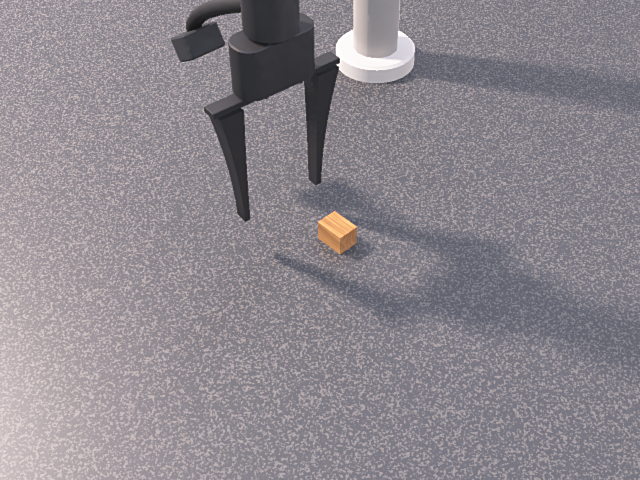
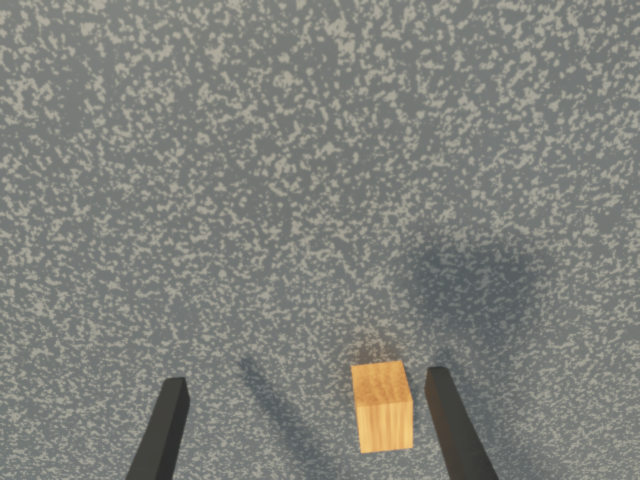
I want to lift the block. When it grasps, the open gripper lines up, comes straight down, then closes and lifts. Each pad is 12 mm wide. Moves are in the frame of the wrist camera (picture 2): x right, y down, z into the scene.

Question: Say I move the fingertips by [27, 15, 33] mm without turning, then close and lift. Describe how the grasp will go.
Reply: It's held firmly, and lifts cleanly.

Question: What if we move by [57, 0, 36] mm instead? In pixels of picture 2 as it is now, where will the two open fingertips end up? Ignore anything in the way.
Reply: [361, 357] and [548, 349]

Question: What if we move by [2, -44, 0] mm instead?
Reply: [192, 244] and [430, 237]

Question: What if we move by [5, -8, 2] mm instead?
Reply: [204, 359] and [439, 350]
